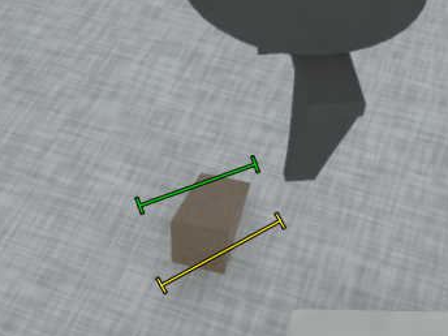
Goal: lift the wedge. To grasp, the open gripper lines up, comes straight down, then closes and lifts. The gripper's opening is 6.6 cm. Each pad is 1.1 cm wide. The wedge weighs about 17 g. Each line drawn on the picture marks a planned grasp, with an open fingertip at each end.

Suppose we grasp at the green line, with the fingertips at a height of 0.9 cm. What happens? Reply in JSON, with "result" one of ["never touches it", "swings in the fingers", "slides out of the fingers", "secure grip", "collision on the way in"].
{"result": "slides out of the fingers"}
